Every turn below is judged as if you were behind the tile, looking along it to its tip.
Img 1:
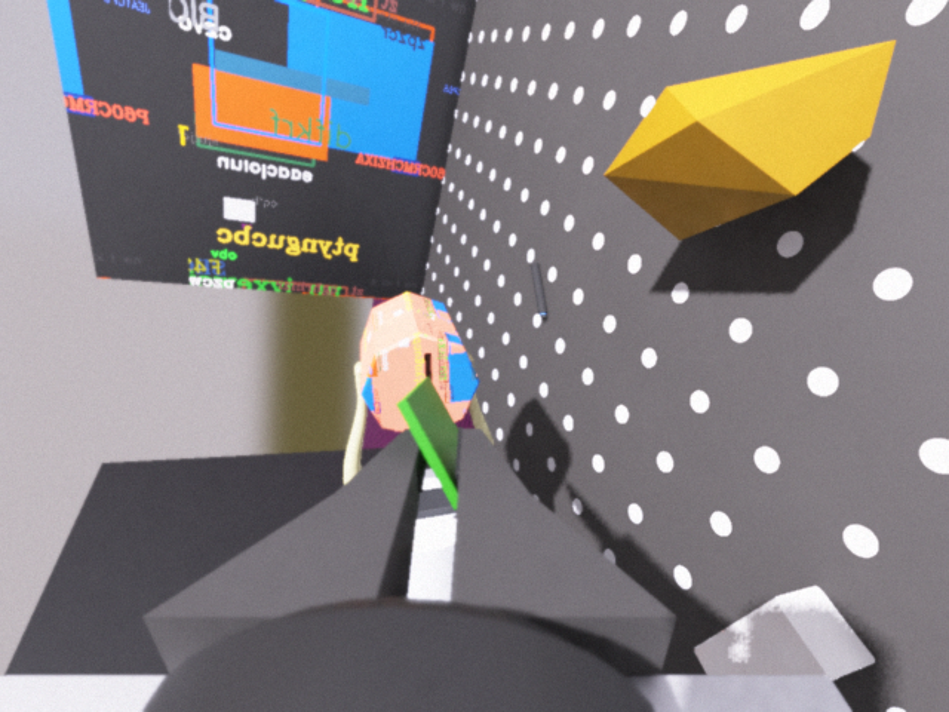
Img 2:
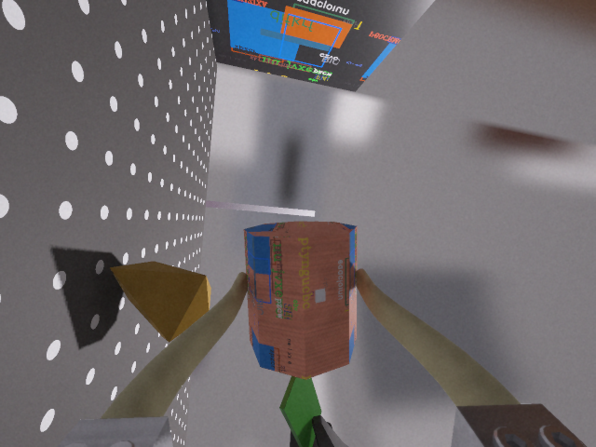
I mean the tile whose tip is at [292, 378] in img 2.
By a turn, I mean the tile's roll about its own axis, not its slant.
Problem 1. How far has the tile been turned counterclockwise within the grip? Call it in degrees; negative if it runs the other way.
29

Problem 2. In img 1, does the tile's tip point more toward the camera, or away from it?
Away

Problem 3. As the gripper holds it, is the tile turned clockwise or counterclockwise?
Counterclockwise
